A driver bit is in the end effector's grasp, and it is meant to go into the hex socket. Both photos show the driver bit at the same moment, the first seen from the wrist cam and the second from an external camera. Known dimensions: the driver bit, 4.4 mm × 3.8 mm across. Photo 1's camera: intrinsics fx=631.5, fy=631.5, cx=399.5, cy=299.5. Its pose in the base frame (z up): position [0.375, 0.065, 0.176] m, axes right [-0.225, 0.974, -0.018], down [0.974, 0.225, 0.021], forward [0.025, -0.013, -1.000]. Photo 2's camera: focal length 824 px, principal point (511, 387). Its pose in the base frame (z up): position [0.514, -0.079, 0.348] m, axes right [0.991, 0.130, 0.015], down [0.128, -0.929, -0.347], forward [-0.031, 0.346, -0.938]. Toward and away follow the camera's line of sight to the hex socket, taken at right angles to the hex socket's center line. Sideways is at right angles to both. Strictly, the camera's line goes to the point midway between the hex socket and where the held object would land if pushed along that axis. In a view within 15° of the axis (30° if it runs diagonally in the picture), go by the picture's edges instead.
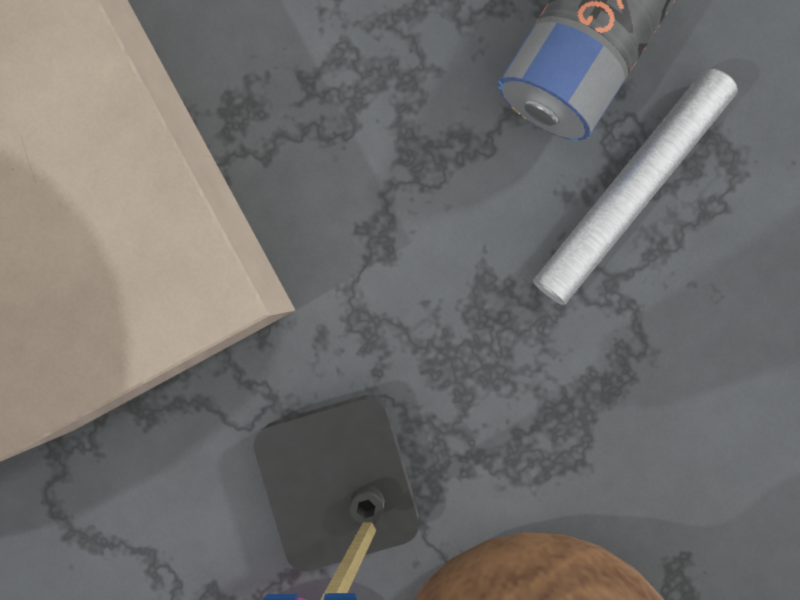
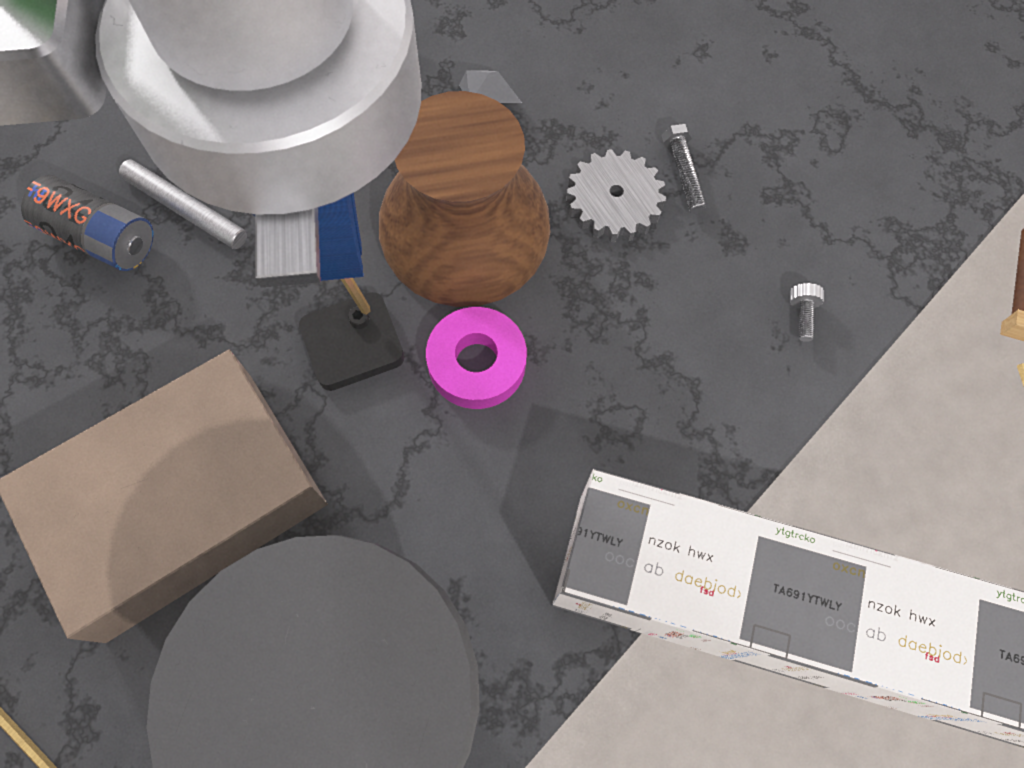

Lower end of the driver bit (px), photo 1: (367, 529)
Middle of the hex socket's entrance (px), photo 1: (366, 509)
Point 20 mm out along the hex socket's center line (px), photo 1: (359, 541)
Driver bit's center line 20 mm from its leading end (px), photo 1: (352, 559)
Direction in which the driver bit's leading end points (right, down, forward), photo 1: [0.11, 0.04, 0.99]
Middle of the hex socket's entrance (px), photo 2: (357, 314)
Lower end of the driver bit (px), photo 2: (366, 310)
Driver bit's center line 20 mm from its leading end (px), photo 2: (355, 293)
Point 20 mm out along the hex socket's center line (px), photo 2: (350, 294)
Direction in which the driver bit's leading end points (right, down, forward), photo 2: [0.04, 0.25, 0.97]
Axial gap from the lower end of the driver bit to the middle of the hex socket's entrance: 2.9 mm
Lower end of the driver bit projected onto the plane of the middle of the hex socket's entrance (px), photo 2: (367, 312)
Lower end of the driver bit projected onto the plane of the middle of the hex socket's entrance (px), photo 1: (368, 525)
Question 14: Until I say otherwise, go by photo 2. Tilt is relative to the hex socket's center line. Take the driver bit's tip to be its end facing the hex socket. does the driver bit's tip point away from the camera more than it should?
yes
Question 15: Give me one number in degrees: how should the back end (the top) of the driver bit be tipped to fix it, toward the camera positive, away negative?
-4°
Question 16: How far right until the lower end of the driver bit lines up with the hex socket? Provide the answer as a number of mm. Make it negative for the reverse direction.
-4.1
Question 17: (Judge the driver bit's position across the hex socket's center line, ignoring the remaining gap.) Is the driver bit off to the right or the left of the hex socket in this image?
The right
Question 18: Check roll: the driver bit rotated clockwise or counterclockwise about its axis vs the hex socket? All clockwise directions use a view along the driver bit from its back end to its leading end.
Clockwise
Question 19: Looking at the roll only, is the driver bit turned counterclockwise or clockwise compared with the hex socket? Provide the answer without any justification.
Clockwise
